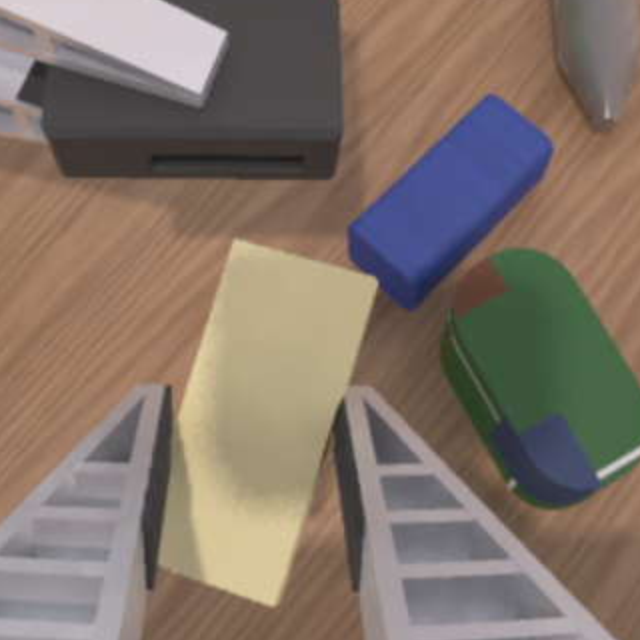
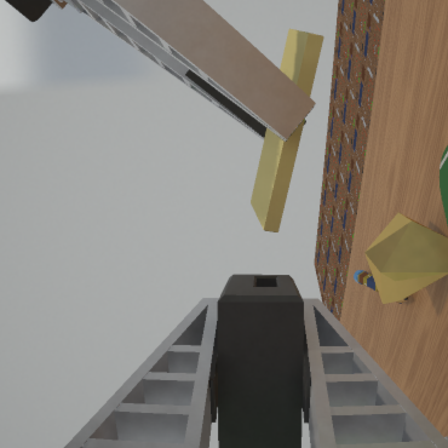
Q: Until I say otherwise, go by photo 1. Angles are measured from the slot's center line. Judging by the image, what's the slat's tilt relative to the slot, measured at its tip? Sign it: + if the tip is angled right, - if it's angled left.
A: 17°
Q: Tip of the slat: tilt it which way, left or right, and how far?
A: 17° to the left
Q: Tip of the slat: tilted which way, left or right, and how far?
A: 17° to the right
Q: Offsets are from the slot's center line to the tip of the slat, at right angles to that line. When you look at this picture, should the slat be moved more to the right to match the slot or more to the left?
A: left
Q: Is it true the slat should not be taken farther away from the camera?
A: No
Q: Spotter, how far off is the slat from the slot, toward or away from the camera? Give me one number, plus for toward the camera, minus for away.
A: +0.7 mm
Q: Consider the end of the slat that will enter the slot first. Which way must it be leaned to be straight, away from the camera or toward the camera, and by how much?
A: Away from the camera, 12°
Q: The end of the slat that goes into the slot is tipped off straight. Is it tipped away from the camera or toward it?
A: toward
